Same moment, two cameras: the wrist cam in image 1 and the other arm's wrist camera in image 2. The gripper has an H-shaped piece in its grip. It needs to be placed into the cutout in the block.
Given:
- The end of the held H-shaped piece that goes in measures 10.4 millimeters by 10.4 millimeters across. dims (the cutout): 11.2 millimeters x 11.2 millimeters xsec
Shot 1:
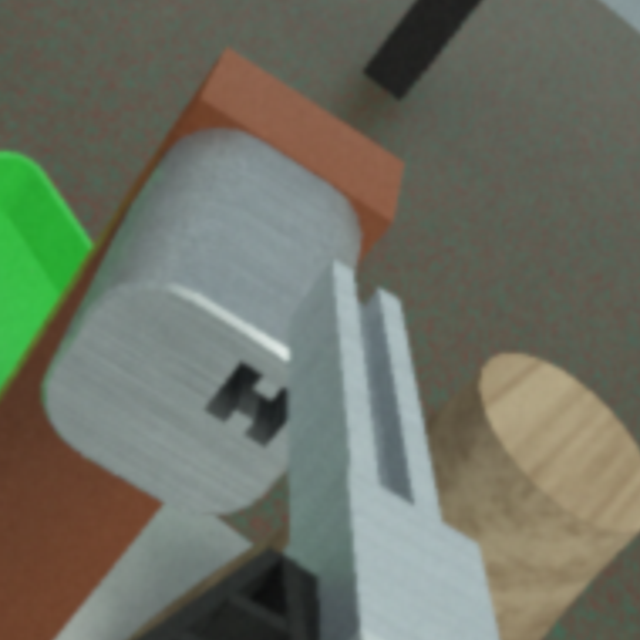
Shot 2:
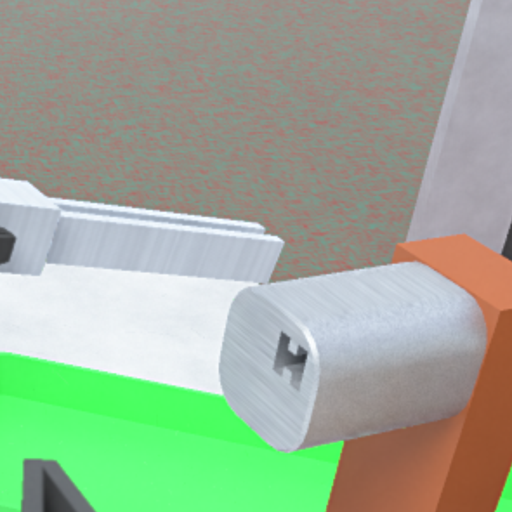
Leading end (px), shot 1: [343, 310]
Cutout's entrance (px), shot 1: [253, 405]
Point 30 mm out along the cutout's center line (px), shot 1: [215, 535]
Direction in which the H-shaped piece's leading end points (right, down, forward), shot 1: [0.00, -0.46, 0.89]
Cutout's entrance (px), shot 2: [290, 361]
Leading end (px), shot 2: [262, 253]
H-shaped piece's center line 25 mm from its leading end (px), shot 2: [177, 244]
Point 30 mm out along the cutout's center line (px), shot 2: [185, 380]
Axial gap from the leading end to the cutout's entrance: 1.36 cm
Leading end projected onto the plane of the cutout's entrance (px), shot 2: [310, 246]
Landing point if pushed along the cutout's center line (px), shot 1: [355, 259]
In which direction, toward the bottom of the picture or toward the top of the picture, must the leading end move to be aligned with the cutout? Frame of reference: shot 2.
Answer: Down
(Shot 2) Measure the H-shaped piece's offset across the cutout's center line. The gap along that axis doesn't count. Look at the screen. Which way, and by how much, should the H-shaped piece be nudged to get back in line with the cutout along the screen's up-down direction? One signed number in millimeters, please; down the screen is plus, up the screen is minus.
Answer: +26.3 mm
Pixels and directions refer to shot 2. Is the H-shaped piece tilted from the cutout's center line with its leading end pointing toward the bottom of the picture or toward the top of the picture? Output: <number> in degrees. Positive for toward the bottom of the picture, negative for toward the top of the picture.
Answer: 10
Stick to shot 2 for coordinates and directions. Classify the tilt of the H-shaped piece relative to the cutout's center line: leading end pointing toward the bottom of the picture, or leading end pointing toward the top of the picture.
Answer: Down
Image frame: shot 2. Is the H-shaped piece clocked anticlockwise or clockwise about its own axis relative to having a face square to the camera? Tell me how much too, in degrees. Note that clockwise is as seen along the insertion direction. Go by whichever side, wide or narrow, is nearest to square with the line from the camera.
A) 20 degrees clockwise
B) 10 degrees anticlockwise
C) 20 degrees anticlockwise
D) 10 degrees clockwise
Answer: A
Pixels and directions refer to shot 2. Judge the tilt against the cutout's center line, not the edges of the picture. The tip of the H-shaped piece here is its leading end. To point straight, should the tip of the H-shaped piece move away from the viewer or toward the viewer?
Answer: toward
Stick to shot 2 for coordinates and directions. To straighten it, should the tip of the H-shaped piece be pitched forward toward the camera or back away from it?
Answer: The tip should be pitched forward toward the camera.
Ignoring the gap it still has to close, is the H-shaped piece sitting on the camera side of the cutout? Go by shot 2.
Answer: Yes
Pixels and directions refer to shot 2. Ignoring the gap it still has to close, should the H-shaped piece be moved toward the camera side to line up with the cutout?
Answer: No
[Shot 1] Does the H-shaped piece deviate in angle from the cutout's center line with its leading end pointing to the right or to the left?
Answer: Left
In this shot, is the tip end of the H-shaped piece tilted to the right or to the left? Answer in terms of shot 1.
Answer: It's tilted to the left.
